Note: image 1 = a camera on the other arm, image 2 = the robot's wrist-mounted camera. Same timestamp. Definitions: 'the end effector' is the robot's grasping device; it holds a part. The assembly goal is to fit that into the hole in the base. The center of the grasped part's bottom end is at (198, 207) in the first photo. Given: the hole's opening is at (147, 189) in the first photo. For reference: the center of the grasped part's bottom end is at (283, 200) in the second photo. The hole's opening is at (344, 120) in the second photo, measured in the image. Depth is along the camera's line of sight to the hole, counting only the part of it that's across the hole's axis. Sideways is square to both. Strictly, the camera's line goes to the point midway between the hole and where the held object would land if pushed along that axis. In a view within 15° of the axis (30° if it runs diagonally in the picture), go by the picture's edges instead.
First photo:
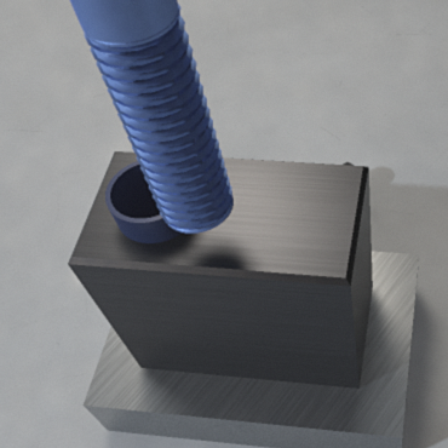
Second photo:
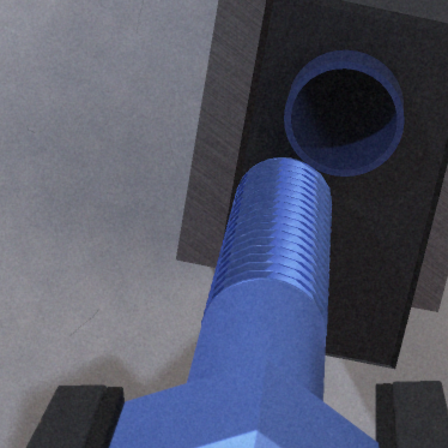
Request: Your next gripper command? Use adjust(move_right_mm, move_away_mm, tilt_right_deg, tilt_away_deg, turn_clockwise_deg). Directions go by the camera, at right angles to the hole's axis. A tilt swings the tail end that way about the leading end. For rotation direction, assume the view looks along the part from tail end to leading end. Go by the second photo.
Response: adjust(9.0, -18.0, -2, 1, 0)

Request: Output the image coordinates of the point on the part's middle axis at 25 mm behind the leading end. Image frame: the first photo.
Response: (172, 134)

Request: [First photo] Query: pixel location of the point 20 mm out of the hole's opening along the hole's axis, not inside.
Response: (123, 136)

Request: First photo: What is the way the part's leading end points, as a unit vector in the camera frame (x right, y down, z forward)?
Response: [0.05, 0.54, 0.84]

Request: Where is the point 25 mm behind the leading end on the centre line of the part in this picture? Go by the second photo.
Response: (275, 252)

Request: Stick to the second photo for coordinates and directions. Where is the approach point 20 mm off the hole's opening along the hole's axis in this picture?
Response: (339, 153)

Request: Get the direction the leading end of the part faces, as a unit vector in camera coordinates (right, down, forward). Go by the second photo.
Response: [-0.02, -0.35, 0.93]

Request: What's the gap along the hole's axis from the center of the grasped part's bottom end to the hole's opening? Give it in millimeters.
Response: 4.3 mm

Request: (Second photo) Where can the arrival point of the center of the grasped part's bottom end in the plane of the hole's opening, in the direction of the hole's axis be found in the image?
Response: (285, 193)

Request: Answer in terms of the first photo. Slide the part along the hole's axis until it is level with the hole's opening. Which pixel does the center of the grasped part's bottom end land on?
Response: (202, 217)
